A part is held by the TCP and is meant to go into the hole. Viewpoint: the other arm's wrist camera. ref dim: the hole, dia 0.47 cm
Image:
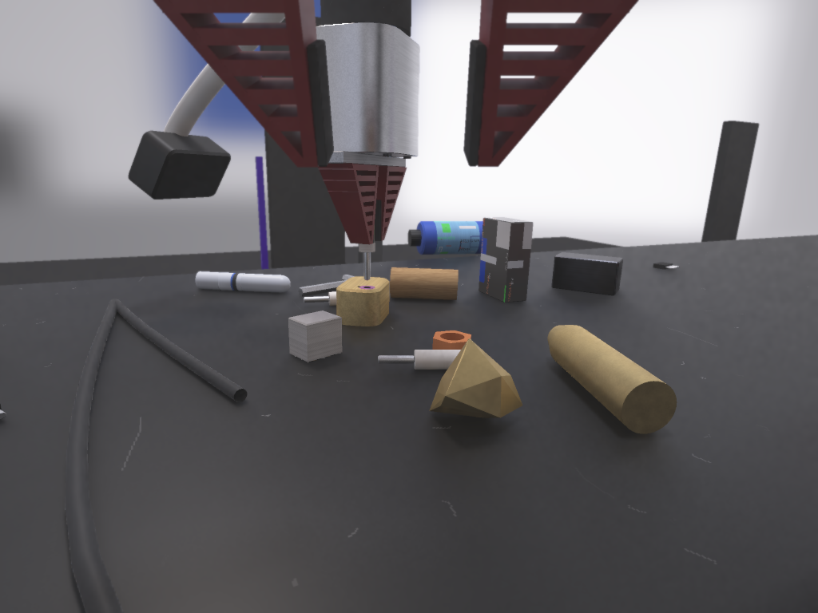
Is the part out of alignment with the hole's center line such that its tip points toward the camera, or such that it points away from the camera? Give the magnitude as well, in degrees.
Can't tell exactly from this view: somewhere between 20° toward and 10° away. A closer look or another angle would help.
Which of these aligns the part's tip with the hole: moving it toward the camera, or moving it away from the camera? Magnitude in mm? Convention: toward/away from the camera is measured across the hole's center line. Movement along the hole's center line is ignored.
Unclear from this view: probably between 9 mm toward and 3 mm away. I'd look again from closer, or from another side.
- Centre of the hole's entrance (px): (367, 287)
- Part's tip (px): (367, 279)
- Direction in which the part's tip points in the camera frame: [-0.01, 0.96, 0.26]
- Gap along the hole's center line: 5 mm
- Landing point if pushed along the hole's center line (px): (367, 287)
